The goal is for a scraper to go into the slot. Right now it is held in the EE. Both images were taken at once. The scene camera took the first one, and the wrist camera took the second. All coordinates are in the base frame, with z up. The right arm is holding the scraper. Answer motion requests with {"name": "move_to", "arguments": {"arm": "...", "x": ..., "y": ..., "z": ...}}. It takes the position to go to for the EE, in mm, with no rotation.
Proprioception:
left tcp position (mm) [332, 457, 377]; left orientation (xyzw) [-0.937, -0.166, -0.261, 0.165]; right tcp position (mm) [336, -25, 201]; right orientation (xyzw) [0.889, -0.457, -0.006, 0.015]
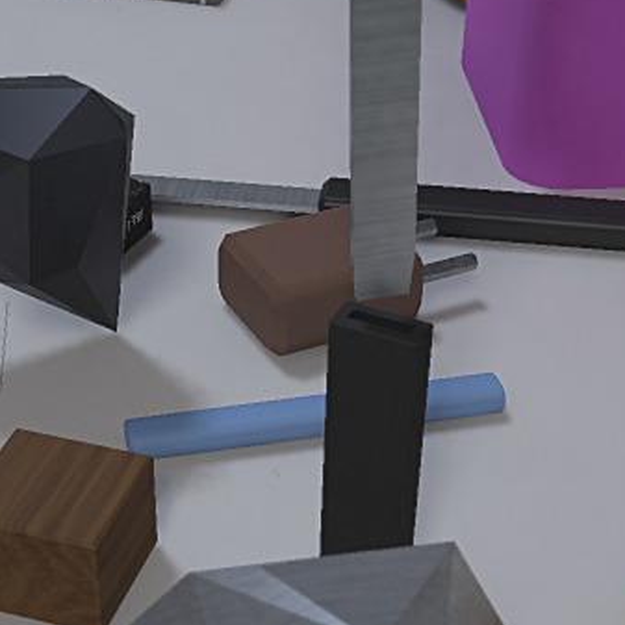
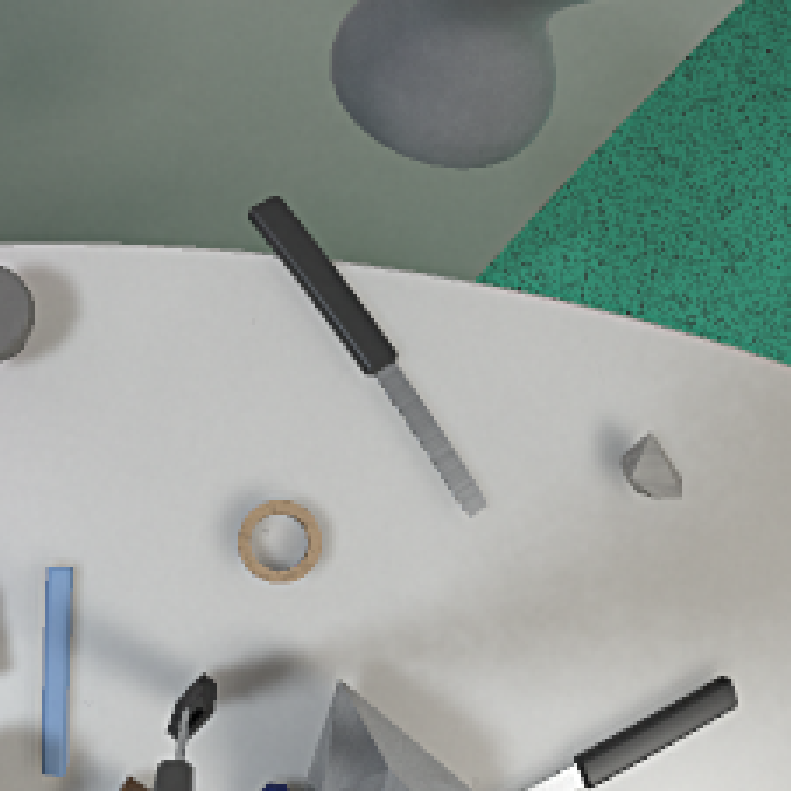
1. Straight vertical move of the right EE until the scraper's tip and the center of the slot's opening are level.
{"name": "move_to", "arguments": {"arm": "right", "x": 336, "y": -25, "z": 197}}
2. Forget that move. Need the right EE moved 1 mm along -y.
{"name": "move_to", "arguments": {"arm": "right", "x": 336, "y": -26, "z": 201}}
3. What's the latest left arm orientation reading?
[-0.937, -0.166, -0.261, 0.165]
